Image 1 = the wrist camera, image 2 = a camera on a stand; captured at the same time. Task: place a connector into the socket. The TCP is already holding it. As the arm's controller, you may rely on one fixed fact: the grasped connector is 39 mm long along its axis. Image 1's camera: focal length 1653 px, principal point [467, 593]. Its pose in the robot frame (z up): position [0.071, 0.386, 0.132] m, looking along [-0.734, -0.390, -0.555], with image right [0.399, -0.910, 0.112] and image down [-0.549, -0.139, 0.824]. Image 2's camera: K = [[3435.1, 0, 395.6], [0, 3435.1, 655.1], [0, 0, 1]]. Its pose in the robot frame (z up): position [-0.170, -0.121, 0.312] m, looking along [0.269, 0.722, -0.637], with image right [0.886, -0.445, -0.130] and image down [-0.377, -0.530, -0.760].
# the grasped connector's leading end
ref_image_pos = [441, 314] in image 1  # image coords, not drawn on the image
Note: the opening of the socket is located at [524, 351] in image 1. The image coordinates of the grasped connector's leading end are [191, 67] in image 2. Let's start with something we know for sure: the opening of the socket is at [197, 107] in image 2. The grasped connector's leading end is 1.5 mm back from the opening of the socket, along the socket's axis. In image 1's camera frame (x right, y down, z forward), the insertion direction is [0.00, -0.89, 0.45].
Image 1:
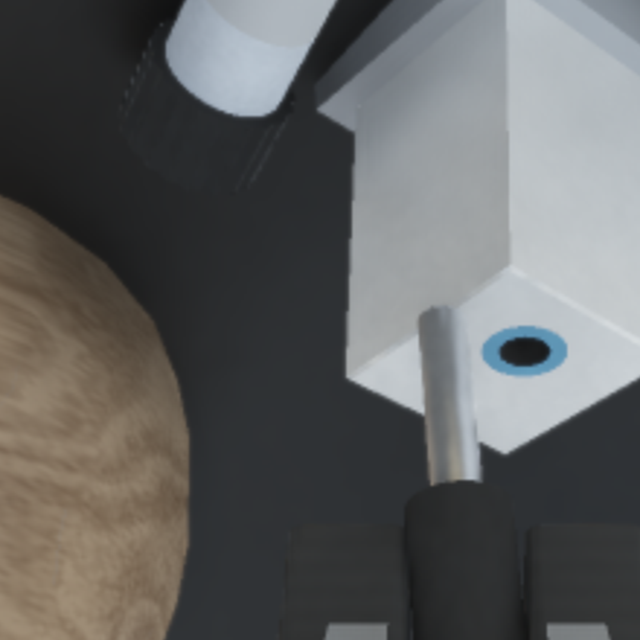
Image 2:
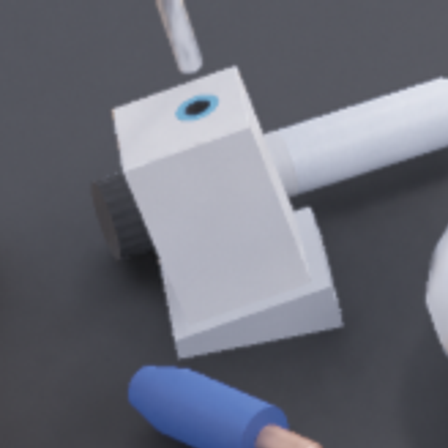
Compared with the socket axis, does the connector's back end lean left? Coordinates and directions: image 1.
No
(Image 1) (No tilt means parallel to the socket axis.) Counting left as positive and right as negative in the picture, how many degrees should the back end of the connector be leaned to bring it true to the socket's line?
5°
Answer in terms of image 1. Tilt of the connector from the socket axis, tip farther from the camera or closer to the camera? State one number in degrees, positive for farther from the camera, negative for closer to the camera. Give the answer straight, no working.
0
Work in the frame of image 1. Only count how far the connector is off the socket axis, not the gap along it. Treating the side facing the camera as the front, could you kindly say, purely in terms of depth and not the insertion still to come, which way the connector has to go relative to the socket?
Toward the back
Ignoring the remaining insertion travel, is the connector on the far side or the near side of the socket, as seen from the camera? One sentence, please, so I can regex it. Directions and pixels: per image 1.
It is on the near side.
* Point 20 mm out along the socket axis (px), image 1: [528, 559]
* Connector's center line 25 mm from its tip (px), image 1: [465, 590]
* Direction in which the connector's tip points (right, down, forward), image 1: [-0.08, -0.89, 0.45]
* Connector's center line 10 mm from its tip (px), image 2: [174, 16]
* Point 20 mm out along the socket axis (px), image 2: [154, 1]
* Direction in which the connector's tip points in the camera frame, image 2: [0.23, 0.69, 0.68]
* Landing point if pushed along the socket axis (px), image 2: [194, 75]
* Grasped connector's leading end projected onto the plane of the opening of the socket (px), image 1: [441, 300]
